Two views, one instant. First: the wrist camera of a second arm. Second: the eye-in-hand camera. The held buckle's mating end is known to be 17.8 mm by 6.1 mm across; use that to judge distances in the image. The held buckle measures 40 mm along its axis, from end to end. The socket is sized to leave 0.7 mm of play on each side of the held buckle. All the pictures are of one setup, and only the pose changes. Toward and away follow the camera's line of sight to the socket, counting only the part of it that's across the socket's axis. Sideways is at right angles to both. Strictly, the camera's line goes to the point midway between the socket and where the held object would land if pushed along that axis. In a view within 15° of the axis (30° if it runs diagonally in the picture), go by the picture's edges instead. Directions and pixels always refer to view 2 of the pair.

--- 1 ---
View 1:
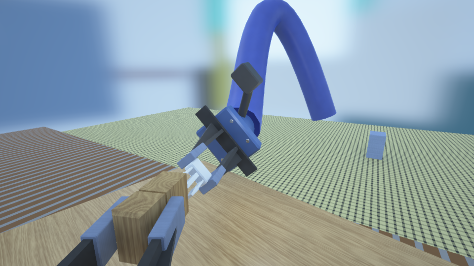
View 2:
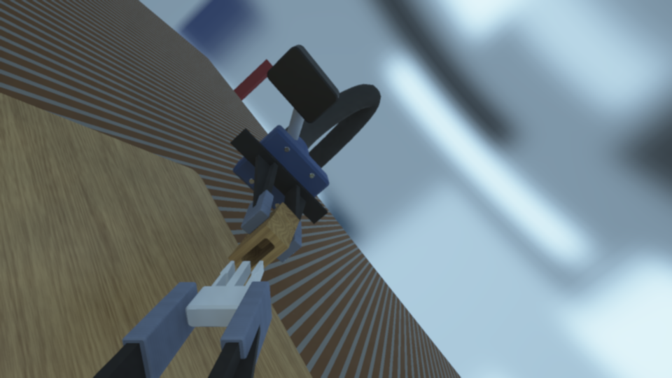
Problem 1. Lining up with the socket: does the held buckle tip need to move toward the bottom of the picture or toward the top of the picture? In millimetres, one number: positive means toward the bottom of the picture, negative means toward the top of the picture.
-2.5
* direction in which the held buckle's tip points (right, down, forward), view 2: [0.02, -0.23, 0.97]
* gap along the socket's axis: 9.9 mm

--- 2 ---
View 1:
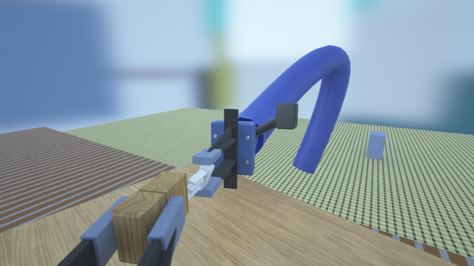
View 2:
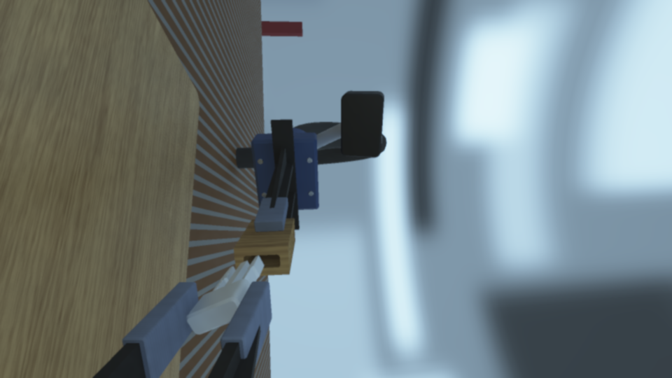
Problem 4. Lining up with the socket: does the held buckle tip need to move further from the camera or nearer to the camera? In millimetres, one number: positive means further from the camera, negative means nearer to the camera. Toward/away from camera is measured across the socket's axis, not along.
0.9
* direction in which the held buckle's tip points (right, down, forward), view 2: [0.02, -0.23, 0.97]
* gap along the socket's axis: 11.3 mm
